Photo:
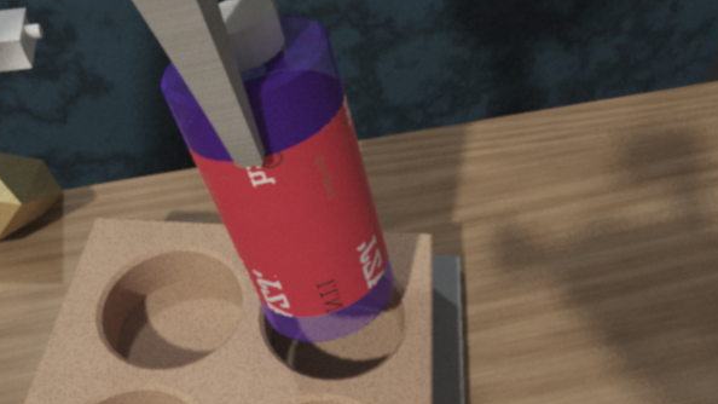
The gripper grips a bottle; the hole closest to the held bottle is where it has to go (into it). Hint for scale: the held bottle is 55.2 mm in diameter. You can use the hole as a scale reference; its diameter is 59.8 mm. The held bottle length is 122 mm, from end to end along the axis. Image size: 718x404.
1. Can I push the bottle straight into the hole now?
Not yet. Tilt the bottle's rear end 12° right and 11° closer to the camera, pivoting on its bottom. Move the bottle 4.5 mm closer to the camera. Then push it straight in.
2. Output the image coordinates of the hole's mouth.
[334, 312]
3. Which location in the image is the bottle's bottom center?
[330, 293]
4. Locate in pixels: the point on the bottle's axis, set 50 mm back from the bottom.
[296, 200]
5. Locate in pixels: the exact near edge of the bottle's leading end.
[329, 340]
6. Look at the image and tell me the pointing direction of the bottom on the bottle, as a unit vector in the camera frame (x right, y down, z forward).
[0.23, 0.73, 0.65]
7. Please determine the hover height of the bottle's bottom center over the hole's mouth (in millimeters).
7.4 mm
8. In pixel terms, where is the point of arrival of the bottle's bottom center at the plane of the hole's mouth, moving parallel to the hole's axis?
[330, 303]
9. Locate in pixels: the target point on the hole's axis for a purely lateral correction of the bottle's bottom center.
[333, 302]
